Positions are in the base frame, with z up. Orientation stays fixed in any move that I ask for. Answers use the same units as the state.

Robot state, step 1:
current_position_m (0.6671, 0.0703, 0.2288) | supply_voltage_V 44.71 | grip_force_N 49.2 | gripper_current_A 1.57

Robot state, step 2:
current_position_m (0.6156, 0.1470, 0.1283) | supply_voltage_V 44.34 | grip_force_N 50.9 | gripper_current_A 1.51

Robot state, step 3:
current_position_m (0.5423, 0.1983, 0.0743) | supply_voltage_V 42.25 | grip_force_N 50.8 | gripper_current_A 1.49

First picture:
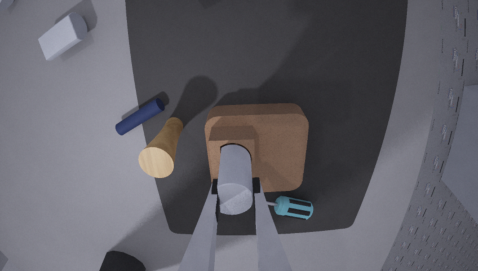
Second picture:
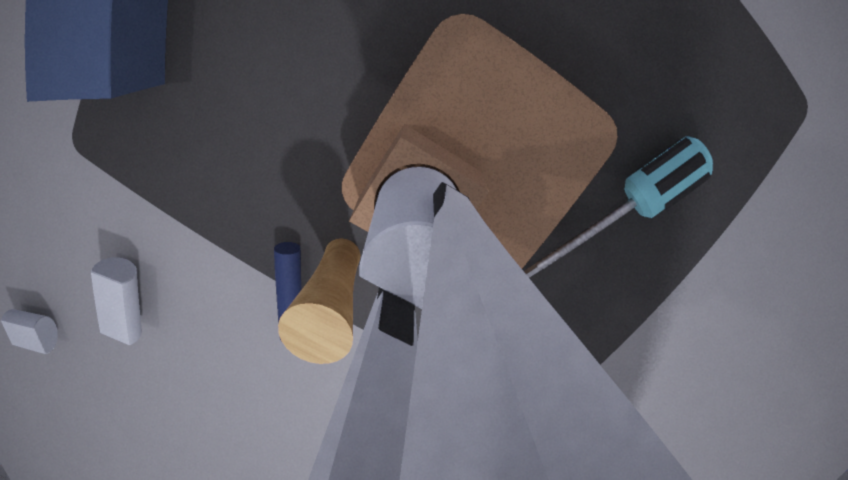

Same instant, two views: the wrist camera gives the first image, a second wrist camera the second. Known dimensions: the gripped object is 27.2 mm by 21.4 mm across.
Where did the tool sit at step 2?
(0.6156, 0.1470, 0.1283)

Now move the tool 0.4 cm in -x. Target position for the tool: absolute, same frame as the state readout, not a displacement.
(0.5383, 0.1983, 0.0743)
